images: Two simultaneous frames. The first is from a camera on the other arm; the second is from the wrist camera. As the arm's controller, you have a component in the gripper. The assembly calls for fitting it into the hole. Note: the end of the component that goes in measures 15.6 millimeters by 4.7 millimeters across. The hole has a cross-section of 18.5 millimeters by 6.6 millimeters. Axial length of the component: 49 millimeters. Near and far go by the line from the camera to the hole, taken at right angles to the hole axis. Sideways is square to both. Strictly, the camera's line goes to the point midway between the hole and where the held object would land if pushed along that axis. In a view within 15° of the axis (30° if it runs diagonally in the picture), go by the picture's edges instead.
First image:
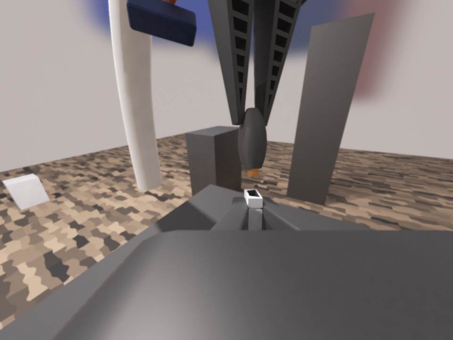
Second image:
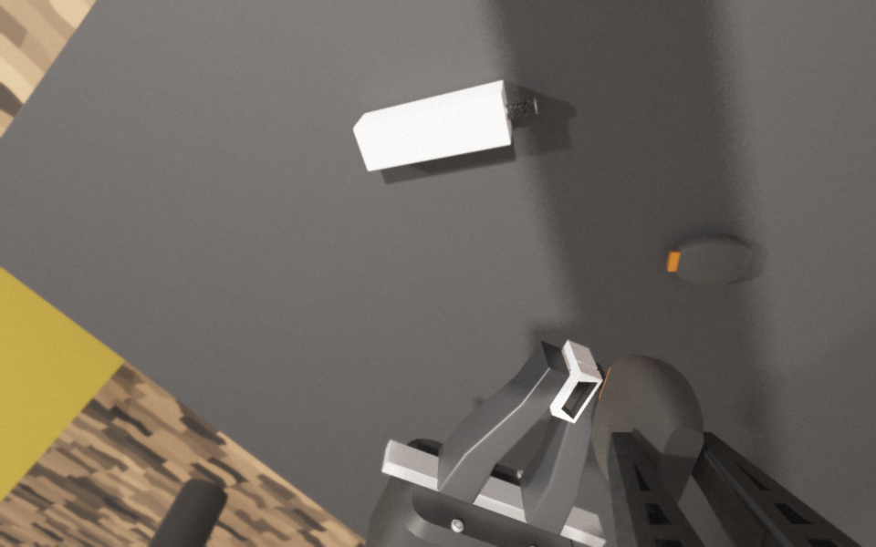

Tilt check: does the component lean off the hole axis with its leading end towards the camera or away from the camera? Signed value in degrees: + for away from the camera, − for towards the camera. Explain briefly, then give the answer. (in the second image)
If it were straight, the component would be seen about 38° from end-on
It's seen about 29° from end-on
Its tail end leans 38 - 29 = 9° towards the camera, so its leading end points away from the camera
So: 9
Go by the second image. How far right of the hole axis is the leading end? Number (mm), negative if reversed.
12.3
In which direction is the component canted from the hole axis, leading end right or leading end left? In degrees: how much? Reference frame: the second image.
left, 6°
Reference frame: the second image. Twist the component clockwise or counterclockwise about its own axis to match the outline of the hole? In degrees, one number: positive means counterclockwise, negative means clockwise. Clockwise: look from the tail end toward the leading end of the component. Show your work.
Across its leading end, its midline runs from (603, 403) to (617, 365)
Matched to the hole, that would run from (600, 402) to (620, 366)
So it's rolled about 8° counterclockwise
So: -8
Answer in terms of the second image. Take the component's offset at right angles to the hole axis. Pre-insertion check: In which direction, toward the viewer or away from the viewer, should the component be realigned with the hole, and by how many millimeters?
Away from the viewer, 8.4 mm
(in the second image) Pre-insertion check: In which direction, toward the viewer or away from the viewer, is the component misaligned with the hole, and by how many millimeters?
Toward the viewer, 8.4 mm
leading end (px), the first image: (252, 176)
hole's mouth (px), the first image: (252, 193)
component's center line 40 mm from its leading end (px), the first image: (249, 125)
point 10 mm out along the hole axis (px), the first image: (253, 178)
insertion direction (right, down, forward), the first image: [0.00, 0.99, 0.14]
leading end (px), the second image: (610, 384)
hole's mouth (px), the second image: (577, 398)
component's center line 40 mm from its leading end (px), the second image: (659, 448)
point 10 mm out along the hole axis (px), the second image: (583, 416)
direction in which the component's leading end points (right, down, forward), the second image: [0.03, -0.20, 0.98]
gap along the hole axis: 9.0 mm
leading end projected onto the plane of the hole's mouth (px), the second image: (603, 369)
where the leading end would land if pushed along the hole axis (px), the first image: (252, 187)
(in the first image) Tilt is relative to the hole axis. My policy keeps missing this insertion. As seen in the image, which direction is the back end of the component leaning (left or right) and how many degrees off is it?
Left, 5 degrees
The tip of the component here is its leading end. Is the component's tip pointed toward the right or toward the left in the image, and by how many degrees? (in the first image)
Toward the right, 5°
